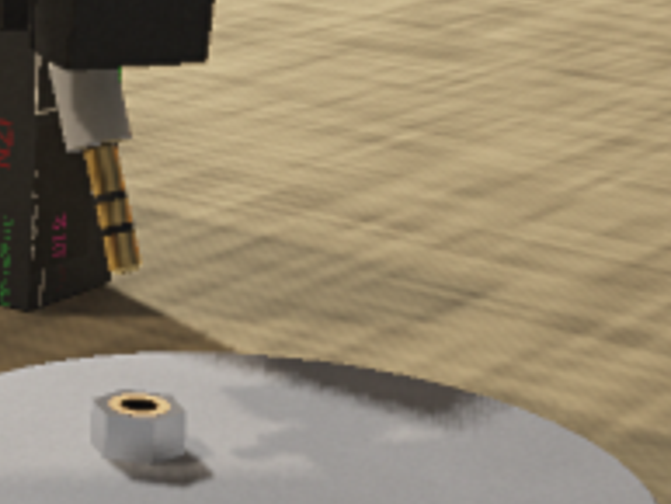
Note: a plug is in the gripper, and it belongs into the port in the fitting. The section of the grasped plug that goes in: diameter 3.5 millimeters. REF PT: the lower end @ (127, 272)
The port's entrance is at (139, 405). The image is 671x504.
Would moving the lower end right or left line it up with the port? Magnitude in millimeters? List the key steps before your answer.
Lower end at (127, 272), port at (139, 405)
Gap along the axis ≈ 15.0 mm
Pushed straight in, it lands at (119, 406)
Its miss has a component of 19.3 px left
Scale that way ≈ 9.3 px/mm
Offset = 19.3 / 9.3 = 2.1 mm
Answer: right, 2.1 mm
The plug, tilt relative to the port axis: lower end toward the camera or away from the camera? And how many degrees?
toward, 18 degrees
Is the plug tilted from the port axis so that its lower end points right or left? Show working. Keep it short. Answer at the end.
Lower end at (127, 272)
20 mm back along its center line: (87, 89)
If it were straight, that would be at (137, 89)
The difference has a component of 50.1 px left
At about 9.47 px/mm, that's 50.1 / 9.47 = 5.3 mm
Its rear end leans asin(5.3 / 20) = 15° that way, so its lower end points right
Answer: right
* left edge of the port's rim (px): (119, 403)
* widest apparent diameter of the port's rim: 40 px
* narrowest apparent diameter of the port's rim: 13 px
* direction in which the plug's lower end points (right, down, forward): [0.20, 0.97, -0.10]
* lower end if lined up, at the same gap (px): (146, 271)
